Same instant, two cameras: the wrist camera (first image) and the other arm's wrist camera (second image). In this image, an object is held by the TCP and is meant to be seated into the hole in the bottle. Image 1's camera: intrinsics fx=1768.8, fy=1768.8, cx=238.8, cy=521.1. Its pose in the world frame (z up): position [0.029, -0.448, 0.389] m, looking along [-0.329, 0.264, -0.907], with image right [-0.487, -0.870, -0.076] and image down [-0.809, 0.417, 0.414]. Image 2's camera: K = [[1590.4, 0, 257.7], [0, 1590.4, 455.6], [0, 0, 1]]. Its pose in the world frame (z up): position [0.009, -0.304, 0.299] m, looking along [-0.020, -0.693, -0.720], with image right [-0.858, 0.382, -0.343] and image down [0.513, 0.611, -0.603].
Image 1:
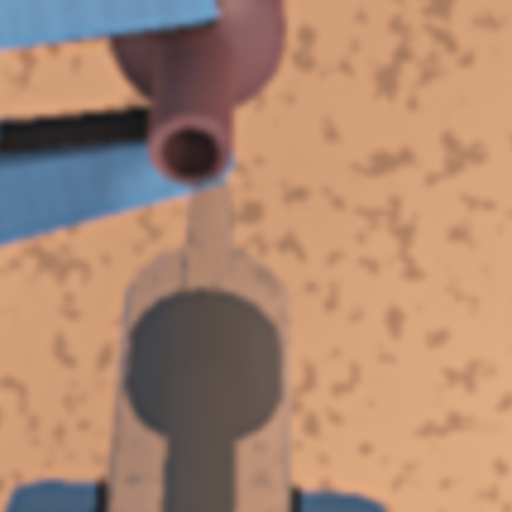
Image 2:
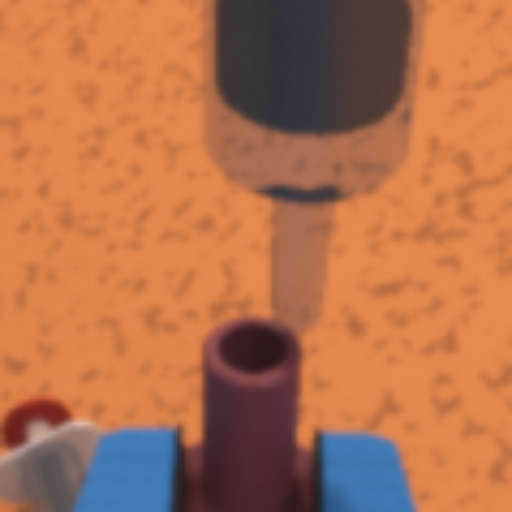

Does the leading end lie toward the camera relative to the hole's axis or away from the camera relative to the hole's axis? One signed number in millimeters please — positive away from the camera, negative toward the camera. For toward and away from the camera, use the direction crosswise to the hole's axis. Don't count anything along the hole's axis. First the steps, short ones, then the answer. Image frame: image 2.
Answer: Image 2: leading end at [295, 316], hole at [252, 348]
Image 1: leading end at [211, 193], hole at [190, 152]
Let g be the gap along the axis, d the offset away from image 2's camera, and s the offset to the right in image 2
s ≈ 3.7 mm
In image 2 it looks 3.0 mm out along the axis: 0.71 g + 0.71 d - 0.01 s = 3.0
In image 1 it looks 2.5 mm across the axis (right is positive): 0.99 d + 0.14 s = 2.5
Solving: g = 2.3 mm, d = 2.0 mm
Final answer: 2.0
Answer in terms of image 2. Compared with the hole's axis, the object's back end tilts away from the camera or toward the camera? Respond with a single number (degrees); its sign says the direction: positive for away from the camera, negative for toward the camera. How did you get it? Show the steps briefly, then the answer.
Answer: If it were straight, the object would be seen about 46° from end-on
It's seen about 46° from end-on
Its back end leans 46 - 46 = 0°
Final answer: 0
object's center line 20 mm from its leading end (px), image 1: [206, 311]
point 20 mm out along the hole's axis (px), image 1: [183, 268]
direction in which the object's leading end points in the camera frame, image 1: [0.01, -0.72, 0.70]
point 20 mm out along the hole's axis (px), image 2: [258, 173]
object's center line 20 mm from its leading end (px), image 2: [306, 137]
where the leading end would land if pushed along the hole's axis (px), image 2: [294, 334]
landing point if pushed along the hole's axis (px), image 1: [212, 180]
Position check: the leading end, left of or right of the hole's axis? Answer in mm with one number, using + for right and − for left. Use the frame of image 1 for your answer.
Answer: 2.5
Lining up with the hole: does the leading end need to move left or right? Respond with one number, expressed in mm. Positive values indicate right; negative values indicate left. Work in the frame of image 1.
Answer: -2.5
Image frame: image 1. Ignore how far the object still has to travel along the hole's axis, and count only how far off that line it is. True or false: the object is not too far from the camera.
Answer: False
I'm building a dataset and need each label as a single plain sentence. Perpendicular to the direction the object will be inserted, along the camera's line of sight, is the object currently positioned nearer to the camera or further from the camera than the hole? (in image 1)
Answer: It is positioned further from the camera.
